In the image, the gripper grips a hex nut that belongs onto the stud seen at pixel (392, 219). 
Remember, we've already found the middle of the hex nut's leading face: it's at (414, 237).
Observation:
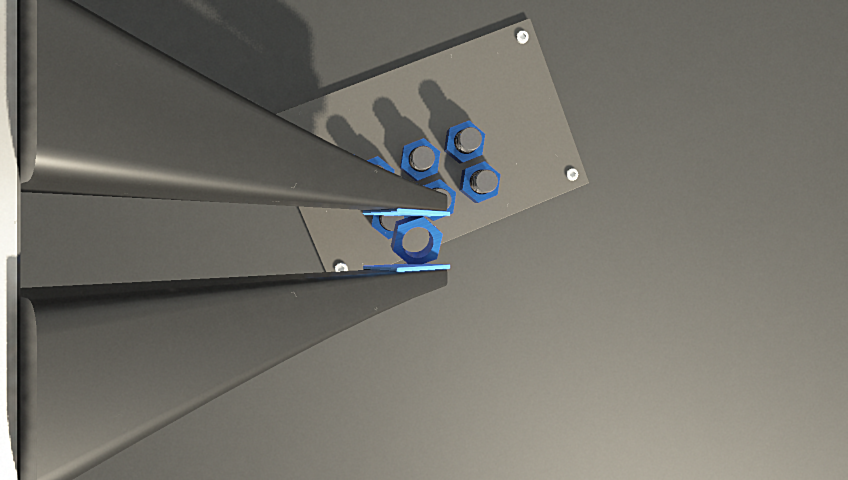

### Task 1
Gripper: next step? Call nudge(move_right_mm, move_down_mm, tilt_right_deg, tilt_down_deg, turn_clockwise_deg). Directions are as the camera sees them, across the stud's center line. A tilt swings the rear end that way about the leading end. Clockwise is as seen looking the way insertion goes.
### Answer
nudge(-5.0, -4.9, -3, -9, 0)
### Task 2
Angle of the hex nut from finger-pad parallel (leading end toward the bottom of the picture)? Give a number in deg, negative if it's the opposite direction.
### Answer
-12.3
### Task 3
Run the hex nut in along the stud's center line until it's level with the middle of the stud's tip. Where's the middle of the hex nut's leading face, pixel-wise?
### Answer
(407, 233)
